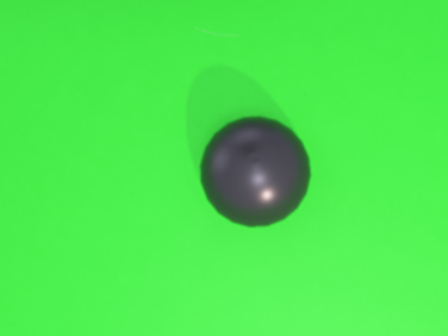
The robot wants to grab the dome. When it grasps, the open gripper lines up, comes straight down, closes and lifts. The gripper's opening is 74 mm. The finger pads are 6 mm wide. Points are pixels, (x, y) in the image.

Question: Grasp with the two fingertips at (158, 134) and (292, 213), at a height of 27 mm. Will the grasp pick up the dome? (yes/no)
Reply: no
